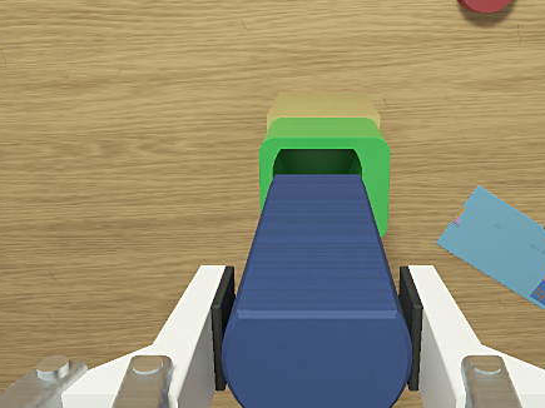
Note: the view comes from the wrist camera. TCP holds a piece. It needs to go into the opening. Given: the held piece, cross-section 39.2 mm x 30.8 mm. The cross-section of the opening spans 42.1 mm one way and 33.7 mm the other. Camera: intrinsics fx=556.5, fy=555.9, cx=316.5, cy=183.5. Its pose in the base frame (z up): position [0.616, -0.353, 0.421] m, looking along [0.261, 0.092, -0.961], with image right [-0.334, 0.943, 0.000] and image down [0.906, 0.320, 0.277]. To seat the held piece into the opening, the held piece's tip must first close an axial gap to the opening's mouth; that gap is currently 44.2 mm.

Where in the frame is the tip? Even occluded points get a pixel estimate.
(317, 201)
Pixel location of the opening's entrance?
(317, 175)
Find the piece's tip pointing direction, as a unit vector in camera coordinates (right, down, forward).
[0.00, -0.27, 0.96]
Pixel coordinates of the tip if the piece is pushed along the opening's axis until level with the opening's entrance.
(317, 172)
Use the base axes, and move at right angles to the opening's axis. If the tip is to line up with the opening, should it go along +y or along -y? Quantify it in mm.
0.5 mm +y
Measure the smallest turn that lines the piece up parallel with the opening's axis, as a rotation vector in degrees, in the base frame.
[0, 0, 0]
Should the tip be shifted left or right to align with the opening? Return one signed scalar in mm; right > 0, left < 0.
0.0
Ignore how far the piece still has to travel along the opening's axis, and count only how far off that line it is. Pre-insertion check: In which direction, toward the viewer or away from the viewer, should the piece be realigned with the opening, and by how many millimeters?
Away from the viewer, 1.5 mm
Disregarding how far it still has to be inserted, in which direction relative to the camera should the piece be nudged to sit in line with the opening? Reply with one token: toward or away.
away
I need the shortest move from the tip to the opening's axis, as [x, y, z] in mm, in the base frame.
[1.4, 0.5, 0.0]
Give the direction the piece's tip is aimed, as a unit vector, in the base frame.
[0.01, 0.00, -1.00]
